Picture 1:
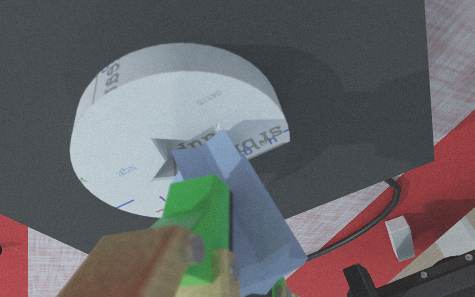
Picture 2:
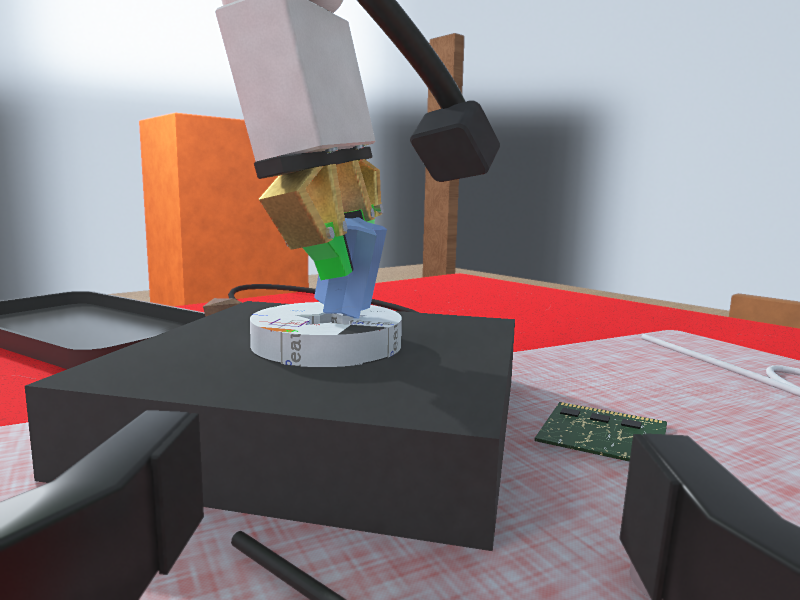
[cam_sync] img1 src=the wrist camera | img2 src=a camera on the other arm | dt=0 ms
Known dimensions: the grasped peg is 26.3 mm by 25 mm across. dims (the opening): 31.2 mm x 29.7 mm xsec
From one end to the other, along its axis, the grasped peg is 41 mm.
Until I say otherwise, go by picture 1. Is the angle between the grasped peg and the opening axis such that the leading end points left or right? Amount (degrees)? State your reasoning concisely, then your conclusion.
Leading end at [203, 160]
30 mm back along its center line: [244, 241]
If it were straight, that would be at [216, 249]
The difference has a component of 29.3 px right
At about 3.93 px/mm, that's 29.3 / 3.93 = 7.5 mm
Its back end leans asin(7.5 / 30) = 14° that way, so its leading end points left
Answer: left, 14°
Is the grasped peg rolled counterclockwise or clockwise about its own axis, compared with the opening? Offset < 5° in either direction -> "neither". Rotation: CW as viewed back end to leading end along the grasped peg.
neither
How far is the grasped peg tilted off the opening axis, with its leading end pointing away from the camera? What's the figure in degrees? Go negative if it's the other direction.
0
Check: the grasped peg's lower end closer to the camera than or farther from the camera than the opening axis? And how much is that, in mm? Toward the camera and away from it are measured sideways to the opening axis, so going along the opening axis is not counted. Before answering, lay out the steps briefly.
Picture 1: leading end at [203, 160], opening at [195, 160]
Picture 2: leading end at [341, 308], opening at [330, 317]
Let g be the gap along the axis, d the offset away from picture 1's camera, and s the offset to the right in picture 1
s ≈ 2.5 mm
In picture 1 it looks 0.2 mm out along the axis: 0.76 g + 0.65 d - 0.01 s = 0.2
In picture 2 it looks 4.2 mm out along the axis: 0.98 g - 0.15 d - 0.16 s = 4.2
Solving: g = 4.0 mm, d = -4.4 mm
Answer: closer, 4.4 mm
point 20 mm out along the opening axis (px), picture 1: [201, 212]
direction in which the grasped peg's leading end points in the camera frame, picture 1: [-0.40, -0.67, 0.62]
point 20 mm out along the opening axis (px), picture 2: [330, 274]
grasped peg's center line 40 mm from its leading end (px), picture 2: [358, 224]
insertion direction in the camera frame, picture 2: [-0.02, 0.98, 0.19]
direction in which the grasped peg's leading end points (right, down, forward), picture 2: [-0.22, 0.92, 0.33]
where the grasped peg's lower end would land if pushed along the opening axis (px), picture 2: [341, 316]
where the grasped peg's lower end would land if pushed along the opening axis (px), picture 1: [202, 150]
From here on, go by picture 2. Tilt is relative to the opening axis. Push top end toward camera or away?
away
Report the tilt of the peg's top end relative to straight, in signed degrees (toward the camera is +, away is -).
+10°
